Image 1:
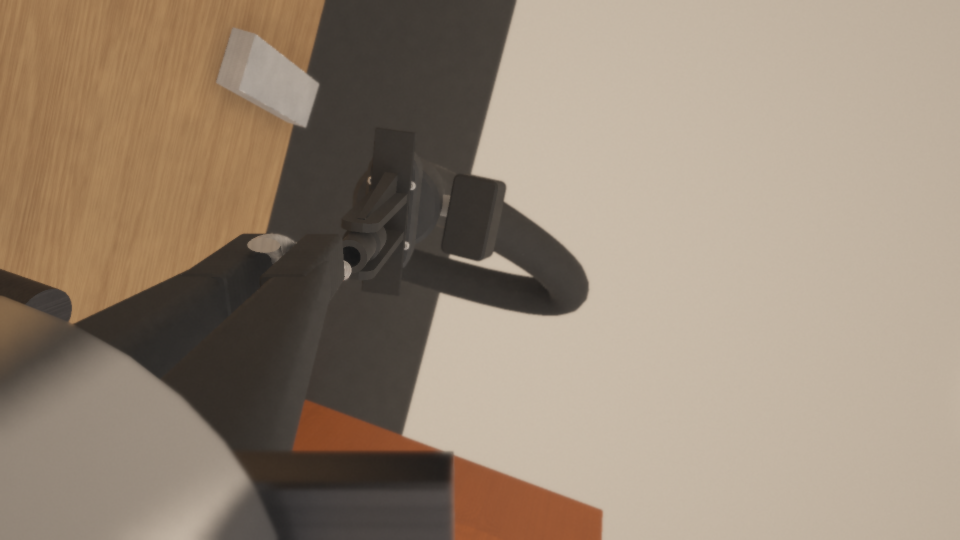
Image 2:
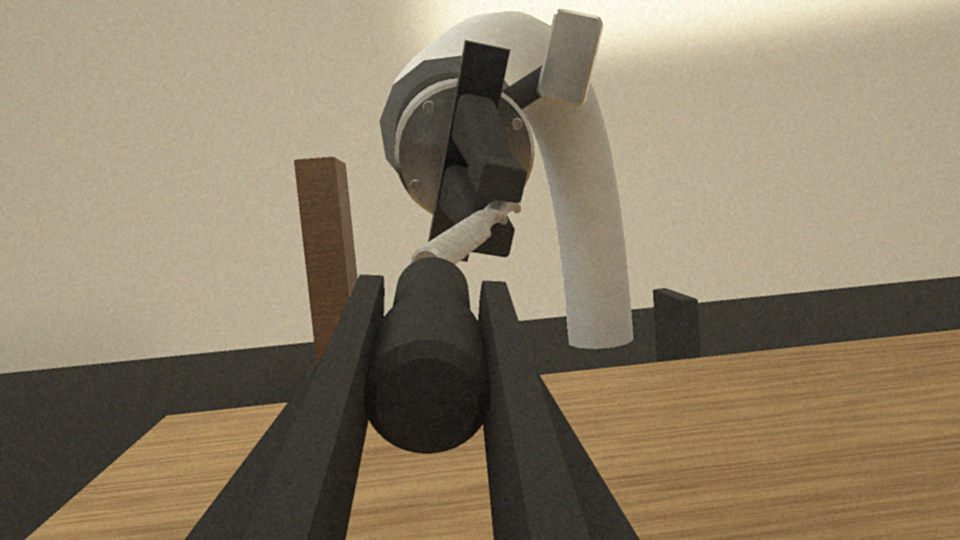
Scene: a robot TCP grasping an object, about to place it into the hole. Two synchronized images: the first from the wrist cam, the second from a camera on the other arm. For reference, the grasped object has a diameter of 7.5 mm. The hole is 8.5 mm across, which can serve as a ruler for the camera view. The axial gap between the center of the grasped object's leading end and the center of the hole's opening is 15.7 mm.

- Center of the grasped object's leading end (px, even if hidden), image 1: [341, 270]
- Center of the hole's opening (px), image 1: [349, 256]
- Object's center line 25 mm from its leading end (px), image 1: [325, 265]
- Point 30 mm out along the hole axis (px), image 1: [331, 276]
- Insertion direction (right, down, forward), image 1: [0.00, -0.25, 0.97]
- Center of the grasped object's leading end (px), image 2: [426, 264]
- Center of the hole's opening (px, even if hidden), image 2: [432, 291]
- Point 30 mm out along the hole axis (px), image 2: [434, 247]
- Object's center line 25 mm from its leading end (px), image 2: [461, 239]
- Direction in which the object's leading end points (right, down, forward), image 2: [-0.27, 0.25, -0.93]
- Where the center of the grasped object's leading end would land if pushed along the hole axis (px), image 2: [424, 289]
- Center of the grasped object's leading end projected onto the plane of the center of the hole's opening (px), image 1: [350, 260]

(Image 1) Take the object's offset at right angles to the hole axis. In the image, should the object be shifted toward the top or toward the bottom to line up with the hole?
Toward the top

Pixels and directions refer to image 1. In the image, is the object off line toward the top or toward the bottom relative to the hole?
Toward the bottom

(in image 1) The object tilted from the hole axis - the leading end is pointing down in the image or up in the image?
Down

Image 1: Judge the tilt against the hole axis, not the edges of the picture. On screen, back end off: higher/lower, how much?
Higher, 18°

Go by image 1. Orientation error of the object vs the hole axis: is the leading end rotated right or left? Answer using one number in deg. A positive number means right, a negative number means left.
-1

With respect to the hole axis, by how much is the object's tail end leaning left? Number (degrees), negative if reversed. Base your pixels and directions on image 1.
-1

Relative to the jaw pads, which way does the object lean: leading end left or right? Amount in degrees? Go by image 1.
1° left

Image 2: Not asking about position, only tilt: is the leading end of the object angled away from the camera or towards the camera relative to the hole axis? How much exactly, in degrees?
1° towards
